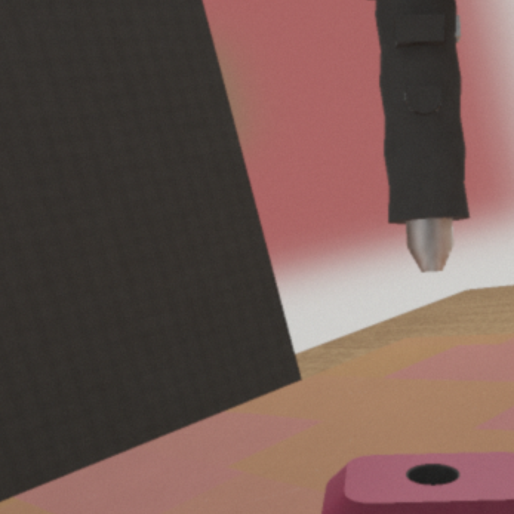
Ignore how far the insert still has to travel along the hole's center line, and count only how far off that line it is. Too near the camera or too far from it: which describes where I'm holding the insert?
Too near the camera.
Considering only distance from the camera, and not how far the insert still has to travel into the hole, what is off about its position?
It is too close to the camera
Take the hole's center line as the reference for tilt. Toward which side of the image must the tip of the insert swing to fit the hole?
Left
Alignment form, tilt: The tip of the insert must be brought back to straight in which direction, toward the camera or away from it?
The tip must be brought back 9° away from the camera.
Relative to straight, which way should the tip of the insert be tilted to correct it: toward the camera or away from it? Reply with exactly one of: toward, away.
away
